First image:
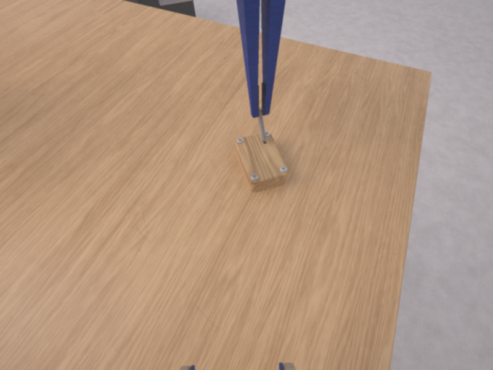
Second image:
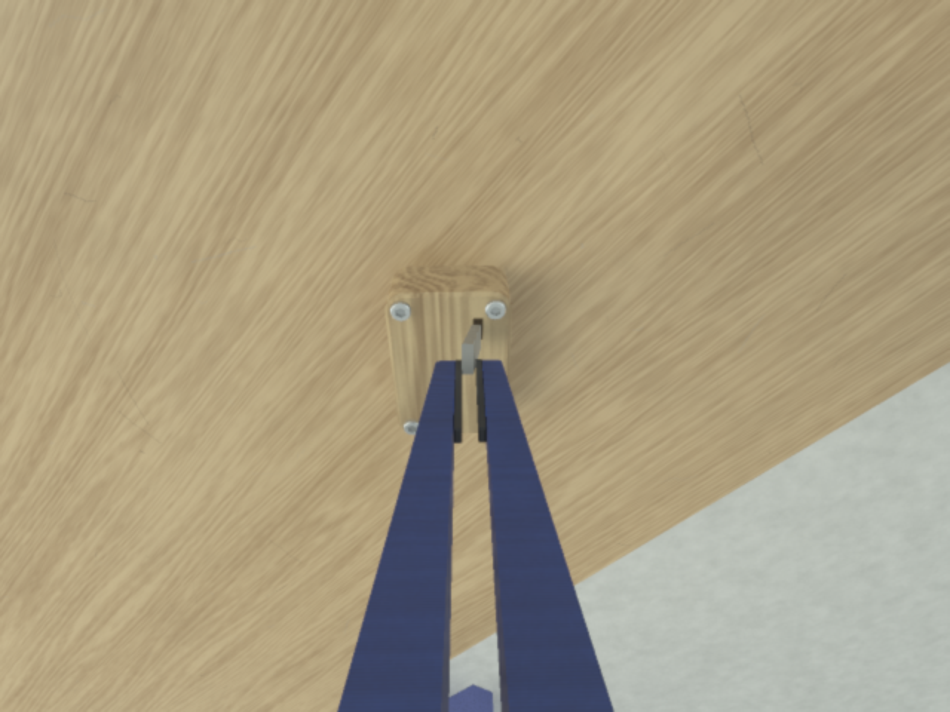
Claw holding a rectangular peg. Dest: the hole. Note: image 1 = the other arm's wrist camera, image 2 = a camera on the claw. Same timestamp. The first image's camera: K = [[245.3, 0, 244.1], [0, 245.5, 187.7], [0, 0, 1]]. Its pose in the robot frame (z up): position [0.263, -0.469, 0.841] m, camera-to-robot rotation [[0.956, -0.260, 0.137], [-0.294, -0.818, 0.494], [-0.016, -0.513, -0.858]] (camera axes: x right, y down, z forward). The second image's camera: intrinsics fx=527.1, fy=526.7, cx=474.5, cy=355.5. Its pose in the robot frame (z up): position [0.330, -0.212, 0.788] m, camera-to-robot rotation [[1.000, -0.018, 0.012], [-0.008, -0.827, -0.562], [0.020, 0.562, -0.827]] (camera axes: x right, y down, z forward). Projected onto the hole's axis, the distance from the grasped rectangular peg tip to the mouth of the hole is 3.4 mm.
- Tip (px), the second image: [475, 337]
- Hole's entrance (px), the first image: [264, 140]

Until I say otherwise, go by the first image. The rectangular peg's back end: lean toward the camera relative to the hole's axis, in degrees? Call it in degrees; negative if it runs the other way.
-19

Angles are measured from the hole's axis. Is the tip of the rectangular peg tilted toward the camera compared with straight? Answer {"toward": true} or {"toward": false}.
{"toward": true}
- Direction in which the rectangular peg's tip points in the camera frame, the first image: [0.20, 0.77, 0.61]
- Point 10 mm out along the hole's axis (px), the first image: [264, 134]
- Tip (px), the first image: [264, 139]

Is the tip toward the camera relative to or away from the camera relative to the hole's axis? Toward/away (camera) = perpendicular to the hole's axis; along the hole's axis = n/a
Toward

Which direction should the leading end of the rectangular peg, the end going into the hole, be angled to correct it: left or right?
left

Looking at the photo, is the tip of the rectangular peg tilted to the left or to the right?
To the right.
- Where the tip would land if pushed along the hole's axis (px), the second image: [475, 331]
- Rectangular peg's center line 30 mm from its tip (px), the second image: [469, 355]
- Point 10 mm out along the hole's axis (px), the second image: [479, 345]
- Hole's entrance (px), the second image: [478, 329]
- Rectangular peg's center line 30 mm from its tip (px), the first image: [259, 112]
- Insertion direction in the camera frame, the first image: [0.02, 0.51, 0.86]

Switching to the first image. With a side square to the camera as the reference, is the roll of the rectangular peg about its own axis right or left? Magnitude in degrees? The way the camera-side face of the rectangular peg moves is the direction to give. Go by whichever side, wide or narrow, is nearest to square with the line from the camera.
Can't tell exactly from this view: somewhere between 3 degrees left and 37 degrees right. I'd look again from closer, or from another side.
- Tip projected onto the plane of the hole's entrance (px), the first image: [263, 141]
